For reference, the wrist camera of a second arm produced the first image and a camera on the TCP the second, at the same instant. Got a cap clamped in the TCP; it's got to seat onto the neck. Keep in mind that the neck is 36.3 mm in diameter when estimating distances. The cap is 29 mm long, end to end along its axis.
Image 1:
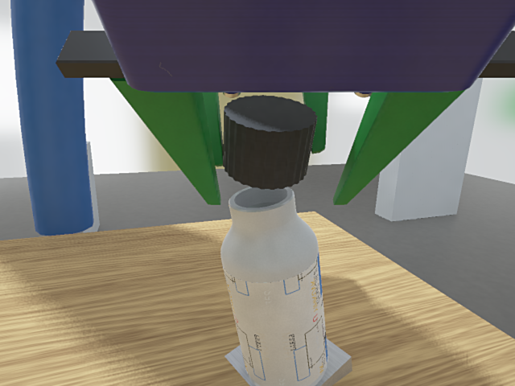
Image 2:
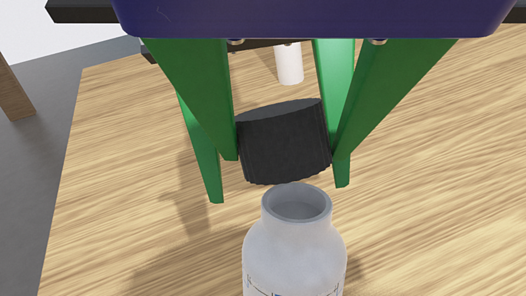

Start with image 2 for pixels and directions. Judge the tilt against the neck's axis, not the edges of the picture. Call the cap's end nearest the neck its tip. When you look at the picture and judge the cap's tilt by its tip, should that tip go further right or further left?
The tip should go further left.

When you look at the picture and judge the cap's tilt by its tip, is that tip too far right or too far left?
The tip is too far right.

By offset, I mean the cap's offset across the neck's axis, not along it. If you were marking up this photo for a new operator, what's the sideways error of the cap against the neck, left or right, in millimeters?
Left, 4.9 mm

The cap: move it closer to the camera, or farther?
Closer

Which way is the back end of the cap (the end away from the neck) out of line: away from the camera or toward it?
Away from the camera
